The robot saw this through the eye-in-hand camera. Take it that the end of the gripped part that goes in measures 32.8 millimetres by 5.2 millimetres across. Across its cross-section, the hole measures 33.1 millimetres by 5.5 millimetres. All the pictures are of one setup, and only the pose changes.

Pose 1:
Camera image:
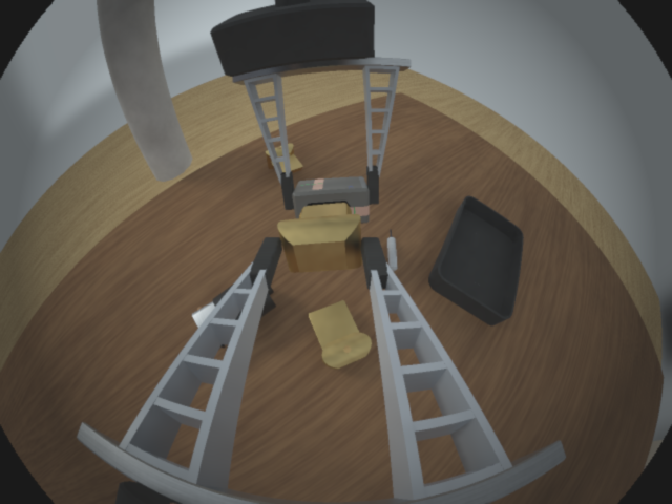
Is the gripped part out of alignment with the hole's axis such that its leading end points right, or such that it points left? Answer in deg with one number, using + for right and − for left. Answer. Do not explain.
0.1

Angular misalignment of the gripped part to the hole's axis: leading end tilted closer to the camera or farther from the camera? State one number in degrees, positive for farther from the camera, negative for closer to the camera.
-3.1

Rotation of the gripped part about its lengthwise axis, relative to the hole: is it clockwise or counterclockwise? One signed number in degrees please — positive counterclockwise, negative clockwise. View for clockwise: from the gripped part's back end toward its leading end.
1.5

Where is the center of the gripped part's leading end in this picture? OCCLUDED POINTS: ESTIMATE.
(325, 207)

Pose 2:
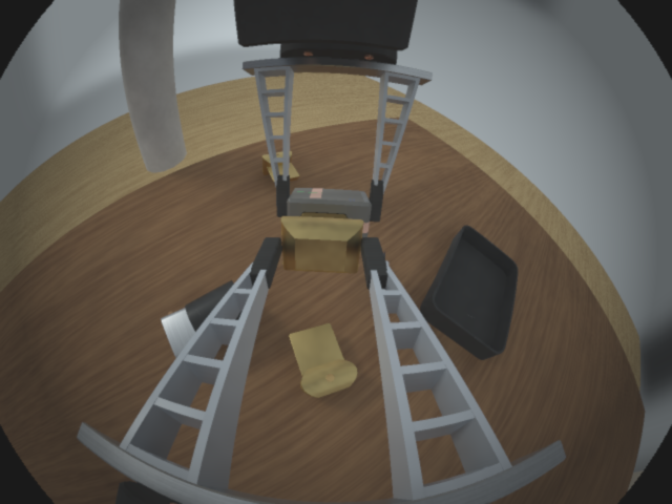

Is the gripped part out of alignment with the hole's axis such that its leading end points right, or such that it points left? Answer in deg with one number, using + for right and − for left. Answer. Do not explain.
0.0

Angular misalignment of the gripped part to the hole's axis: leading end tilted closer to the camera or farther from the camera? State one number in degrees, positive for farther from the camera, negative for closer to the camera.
0.3

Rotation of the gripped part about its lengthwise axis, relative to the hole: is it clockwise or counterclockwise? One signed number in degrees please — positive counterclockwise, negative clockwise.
0.0

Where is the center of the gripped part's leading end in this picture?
(324, 216)

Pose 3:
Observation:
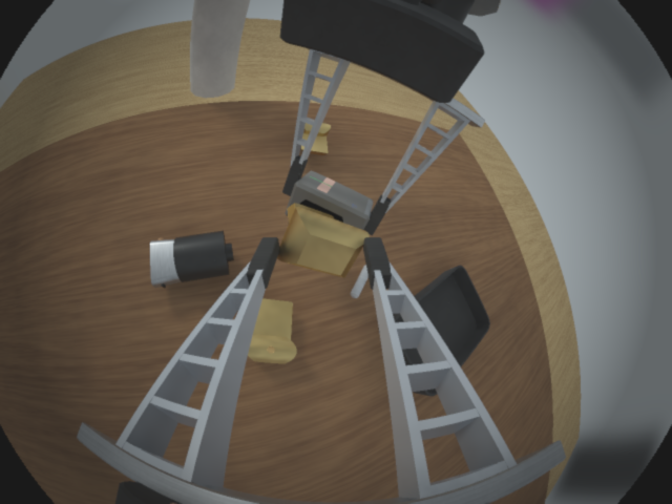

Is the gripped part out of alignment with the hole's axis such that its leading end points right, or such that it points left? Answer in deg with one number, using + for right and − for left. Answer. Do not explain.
-25.0

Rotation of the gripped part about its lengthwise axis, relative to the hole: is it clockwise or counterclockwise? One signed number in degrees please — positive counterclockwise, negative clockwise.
-3.4

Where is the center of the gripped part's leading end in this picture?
(312, 212)

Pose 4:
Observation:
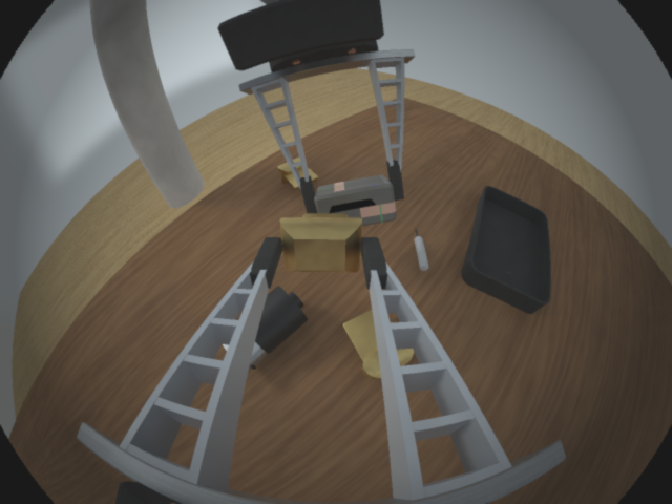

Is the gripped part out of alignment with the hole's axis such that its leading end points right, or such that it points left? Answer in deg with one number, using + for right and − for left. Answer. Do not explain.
0.1

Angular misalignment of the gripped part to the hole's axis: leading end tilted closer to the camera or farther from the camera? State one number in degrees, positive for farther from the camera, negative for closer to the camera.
1.1

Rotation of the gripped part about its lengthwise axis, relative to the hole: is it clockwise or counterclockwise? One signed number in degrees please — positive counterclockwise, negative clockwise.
-12.1

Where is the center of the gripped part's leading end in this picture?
(325, 217)

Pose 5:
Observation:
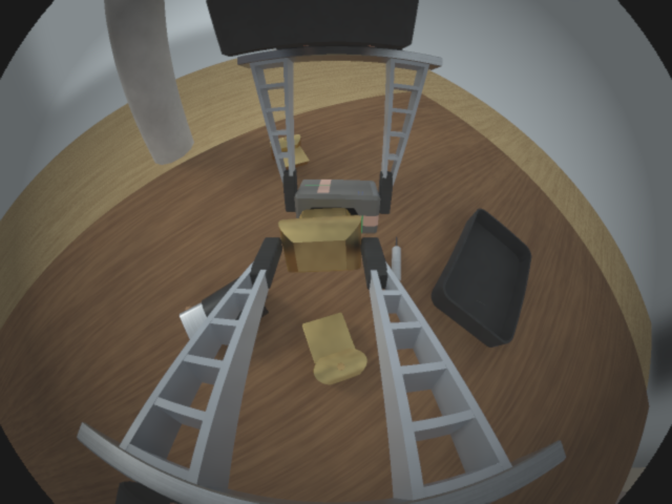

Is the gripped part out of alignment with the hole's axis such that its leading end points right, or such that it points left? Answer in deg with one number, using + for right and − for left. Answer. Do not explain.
-2.1

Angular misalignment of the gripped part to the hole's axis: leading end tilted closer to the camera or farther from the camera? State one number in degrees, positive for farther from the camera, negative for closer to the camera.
3.3

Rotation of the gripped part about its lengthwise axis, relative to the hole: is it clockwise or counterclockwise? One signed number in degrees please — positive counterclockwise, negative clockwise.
3.4

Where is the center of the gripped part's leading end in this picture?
(324, 212)

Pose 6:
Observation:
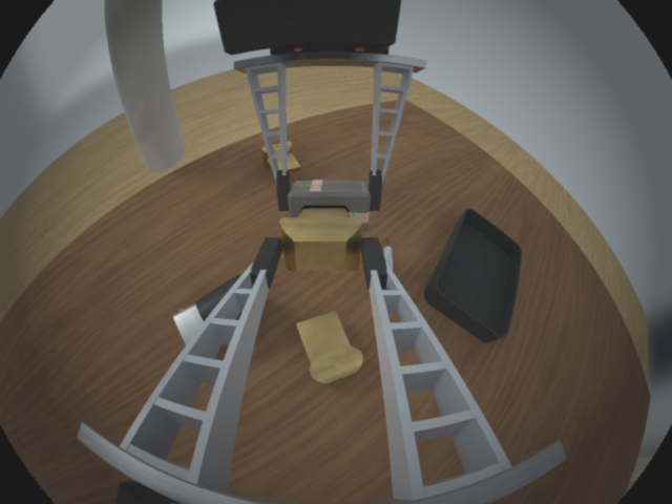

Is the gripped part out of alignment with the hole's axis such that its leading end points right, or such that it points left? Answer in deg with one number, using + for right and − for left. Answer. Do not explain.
0.0

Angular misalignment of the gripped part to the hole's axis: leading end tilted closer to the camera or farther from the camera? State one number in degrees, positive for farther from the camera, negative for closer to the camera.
0.0

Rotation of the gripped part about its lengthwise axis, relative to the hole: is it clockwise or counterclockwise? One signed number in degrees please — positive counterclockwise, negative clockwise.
0.0

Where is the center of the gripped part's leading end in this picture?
(324, 212)
